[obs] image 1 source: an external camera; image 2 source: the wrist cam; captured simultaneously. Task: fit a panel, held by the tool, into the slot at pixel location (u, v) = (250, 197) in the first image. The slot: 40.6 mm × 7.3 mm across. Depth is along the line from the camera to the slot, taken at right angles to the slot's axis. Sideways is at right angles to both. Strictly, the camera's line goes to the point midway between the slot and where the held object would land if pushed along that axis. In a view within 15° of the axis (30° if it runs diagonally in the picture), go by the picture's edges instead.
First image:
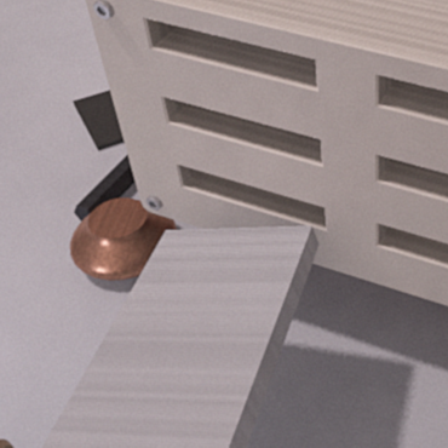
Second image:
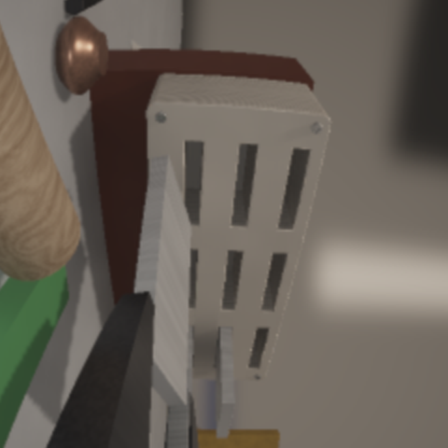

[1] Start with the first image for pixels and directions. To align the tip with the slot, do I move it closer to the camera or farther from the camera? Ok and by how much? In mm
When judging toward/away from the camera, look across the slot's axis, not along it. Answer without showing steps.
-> closer, 6.4 mm
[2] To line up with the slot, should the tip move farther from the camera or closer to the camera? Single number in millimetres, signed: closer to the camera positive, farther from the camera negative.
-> 6.4
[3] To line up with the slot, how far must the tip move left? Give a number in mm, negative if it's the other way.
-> 4.1
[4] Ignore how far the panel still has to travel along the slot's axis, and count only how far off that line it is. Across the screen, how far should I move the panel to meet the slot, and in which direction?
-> 4.1 mm to the left
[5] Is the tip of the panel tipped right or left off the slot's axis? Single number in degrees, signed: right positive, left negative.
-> -9
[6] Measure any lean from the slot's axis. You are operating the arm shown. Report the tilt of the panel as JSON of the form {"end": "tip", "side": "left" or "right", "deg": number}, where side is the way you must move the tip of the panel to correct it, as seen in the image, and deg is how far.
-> {"end": "tip", "side": "right", "deg": 9}
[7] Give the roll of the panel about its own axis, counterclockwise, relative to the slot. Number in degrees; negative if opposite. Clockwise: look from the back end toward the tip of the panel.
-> 14
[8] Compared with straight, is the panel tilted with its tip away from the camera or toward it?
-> It's tilted with its tip away from the camera.
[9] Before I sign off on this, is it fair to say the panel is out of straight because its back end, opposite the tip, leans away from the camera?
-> No
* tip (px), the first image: (241, 236)
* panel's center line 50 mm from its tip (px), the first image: (159, 413)
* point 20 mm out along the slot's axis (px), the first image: (207, 252)
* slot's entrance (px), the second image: (192, 185)
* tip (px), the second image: (173, 193)
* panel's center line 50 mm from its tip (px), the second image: (165, 298)
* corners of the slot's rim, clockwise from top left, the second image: (184, 141), (203, 141), (199, 225), (182, 224)
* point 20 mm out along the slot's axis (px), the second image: (191, 212)
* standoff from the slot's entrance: 6.5 mm
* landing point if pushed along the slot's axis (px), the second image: (174, 185)
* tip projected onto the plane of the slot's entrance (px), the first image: (254, 219)
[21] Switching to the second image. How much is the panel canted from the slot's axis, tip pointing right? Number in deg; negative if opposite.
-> -1
